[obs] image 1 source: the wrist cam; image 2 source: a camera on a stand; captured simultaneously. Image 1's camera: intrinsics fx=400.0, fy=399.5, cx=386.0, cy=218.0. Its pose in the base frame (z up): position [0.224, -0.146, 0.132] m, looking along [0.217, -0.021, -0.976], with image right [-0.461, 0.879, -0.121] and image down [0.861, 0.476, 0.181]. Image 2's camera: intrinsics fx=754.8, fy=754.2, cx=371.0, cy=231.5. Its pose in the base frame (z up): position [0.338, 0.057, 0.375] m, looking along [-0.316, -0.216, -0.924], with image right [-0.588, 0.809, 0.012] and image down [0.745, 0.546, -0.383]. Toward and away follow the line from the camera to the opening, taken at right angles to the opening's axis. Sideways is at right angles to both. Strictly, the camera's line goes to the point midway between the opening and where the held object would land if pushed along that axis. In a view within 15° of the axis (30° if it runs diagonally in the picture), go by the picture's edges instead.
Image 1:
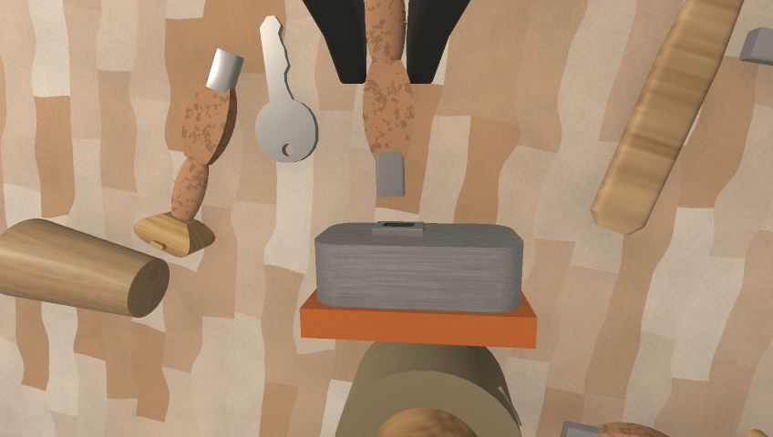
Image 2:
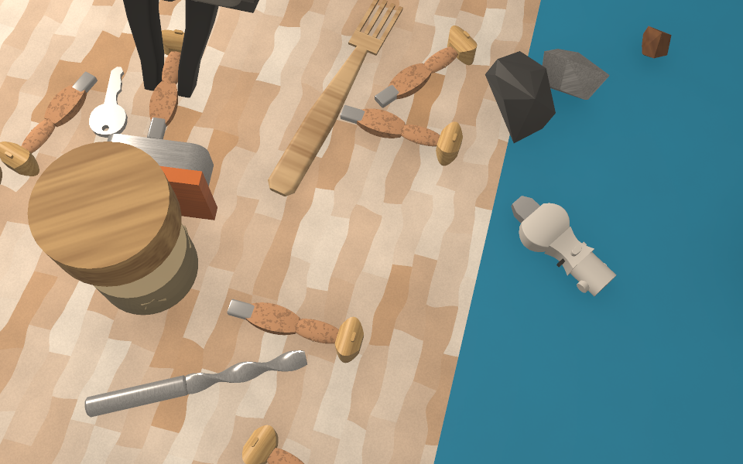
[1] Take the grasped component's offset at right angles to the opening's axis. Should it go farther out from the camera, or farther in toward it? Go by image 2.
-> Farther in toward the camera, 4.6 mm.
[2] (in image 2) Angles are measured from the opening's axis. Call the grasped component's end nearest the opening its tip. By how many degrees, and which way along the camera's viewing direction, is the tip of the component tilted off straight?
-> 2° toward the camera
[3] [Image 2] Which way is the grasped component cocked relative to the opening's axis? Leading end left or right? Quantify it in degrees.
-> Right, 1 degree
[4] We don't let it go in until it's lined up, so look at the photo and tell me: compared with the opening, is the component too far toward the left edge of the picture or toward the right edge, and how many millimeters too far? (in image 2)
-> Toward the left edge, 1.0 mm
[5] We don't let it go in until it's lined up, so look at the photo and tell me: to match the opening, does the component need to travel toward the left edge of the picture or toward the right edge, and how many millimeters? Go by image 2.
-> Toward the right edge, 1.0 mm
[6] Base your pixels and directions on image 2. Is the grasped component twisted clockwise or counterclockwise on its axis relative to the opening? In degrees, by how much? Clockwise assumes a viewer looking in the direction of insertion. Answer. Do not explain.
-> Counterclockwise, 7 degrees
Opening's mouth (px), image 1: (398, 224)
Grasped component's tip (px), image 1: (390, 196)
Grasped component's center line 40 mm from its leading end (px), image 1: (386, 45)
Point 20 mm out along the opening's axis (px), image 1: (398, 150)
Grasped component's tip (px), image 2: (154, 140)
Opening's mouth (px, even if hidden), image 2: (154, 149)
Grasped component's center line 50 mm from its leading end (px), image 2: (174, 63)
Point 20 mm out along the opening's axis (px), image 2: (163, 116)
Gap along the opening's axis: 7.3 mm
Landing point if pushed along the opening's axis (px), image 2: (151, 152)
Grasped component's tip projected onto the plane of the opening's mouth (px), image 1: (391, 221)
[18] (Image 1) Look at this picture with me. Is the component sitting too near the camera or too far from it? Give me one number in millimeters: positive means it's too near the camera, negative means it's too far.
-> -4.2 mm
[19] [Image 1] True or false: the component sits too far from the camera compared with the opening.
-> True
